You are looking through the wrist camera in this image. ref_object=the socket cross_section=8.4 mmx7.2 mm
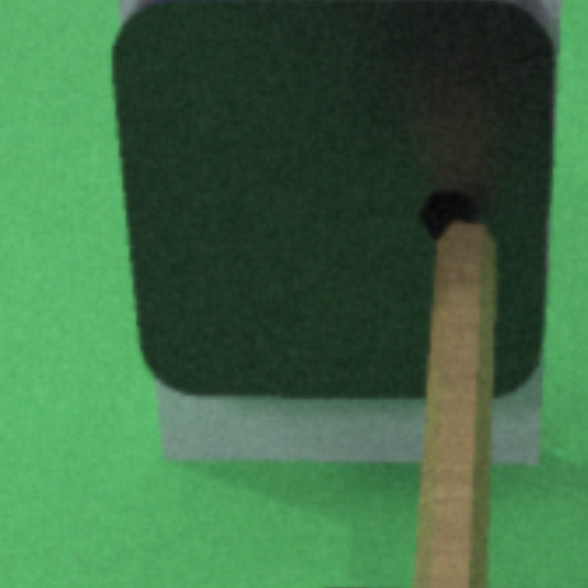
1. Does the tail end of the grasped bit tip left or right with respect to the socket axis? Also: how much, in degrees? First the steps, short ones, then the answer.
Tip at (466, 241)
50 mm back along its center line: (454, 513)
If it were straight, that would be at (467, 455)
The difference has a component of 12.2 px left
At about 9.41 px/mm, that's 12.2 / 9.41 = 1.3 mm
Its tail end leans asin(1.3 / 50) = 1° that way, so its tip points right
Answer: left, 1 deg
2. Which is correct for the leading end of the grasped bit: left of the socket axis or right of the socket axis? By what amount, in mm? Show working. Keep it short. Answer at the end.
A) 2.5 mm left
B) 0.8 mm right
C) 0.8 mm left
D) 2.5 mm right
Tip at (466, 241), socket at (448, 215)
Gap along the axis ≈ 6.0 mm
Pushed straight in, it lands at (466, 222)
Its miss has a component of 18.9 px right
Scale that way ≈ 7.45 px/mm
Offset = 18.9 / 7.45 = 2.5 mm
Answer: D
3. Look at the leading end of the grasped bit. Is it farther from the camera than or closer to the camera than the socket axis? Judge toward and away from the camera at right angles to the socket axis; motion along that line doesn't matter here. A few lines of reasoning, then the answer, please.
Tip at (466, 241), socket at (448, 215)
Gap along the axis ≈ 6.0 mm
Pushed straight in, it lands at (466, 222)
Its miss has a component of 6.6 px farther from the camera
Scale that way ≈ 6.65 px/mm
Offset = 6.6 / 6.65 = 1.0 mm
Answer: farther
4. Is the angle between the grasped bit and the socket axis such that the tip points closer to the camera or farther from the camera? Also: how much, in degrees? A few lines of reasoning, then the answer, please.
If it were straight, the grasped bit would be seen about 26° from end-on
It's seen about 36° from end-on
Its tail end leans 36 - 26 = 10° farther from the camera, so its tip points closer to the camera
Answer: closer, 10 deg
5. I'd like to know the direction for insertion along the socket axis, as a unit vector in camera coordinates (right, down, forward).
[0.03, -0.63, 0.77]
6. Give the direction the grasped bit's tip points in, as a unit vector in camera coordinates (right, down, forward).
[0.05, -0.75, 0.66]
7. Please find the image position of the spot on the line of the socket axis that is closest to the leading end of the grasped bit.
(447, 234)
